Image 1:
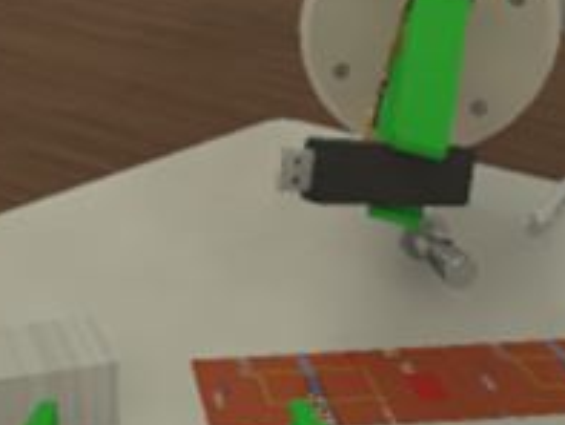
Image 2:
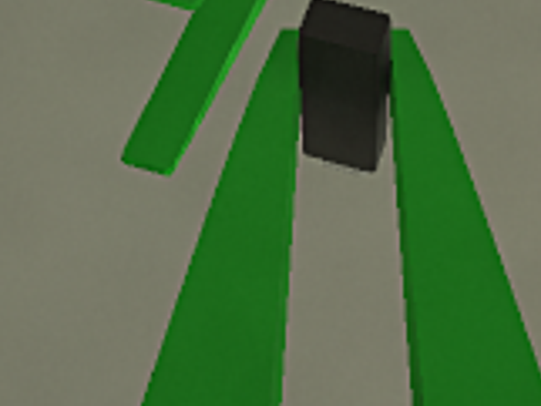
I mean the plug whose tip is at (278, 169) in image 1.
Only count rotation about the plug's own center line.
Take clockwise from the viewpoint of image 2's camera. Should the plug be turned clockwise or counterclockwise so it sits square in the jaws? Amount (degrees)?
counterclockwise, 17°
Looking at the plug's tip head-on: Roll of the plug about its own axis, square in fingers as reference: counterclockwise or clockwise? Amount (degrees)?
counterclockwise, 17°
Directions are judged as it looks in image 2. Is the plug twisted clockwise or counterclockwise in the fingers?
clockwise
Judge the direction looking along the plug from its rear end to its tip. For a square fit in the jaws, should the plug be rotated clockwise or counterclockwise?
counterclockwise
